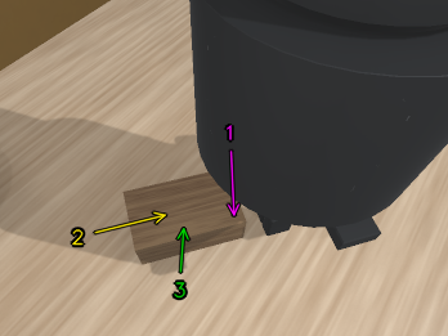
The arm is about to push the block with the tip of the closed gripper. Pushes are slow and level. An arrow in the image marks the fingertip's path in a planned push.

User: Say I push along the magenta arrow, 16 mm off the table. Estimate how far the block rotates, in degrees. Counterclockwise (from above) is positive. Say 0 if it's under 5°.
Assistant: -41
